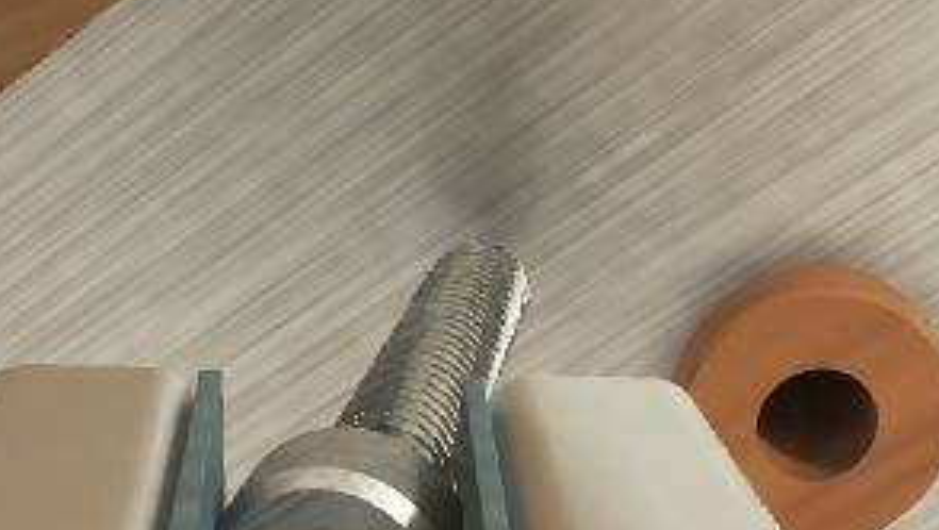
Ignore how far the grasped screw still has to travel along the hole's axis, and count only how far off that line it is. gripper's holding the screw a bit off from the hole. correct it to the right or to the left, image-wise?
to the right

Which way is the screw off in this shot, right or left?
It's off to the left.

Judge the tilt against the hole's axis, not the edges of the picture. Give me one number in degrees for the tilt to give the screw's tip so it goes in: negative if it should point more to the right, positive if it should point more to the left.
+6°

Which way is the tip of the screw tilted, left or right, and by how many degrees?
Right, 6 degrees

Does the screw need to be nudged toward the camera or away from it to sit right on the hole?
Away from it

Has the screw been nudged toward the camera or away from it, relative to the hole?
Toward it

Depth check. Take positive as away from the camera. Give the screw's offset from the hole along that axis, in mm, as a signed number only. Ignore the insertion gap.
-13.6

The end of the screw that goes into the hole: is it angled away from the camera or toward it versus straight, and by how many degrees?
Away from the camera, 4°
